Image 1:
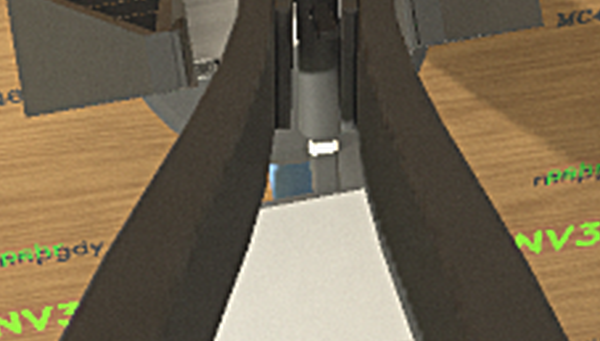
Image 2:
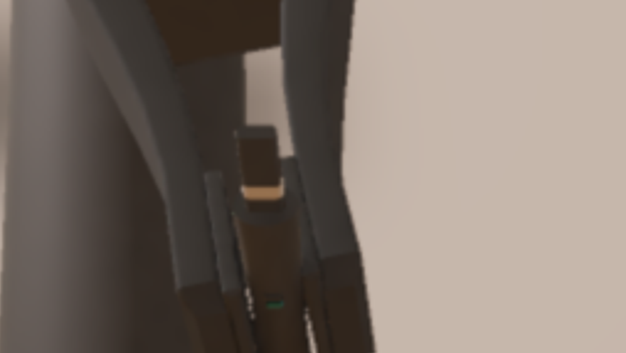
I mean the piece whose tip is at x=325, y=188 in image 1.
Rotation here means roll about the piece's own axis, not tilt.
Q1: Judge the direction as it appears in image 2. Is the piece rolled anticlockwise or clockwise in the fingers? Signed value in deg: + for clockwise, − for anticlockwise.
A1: 11.4
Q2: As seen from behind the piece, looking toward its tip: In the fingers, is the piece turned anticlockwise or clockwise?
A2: anticlockwise
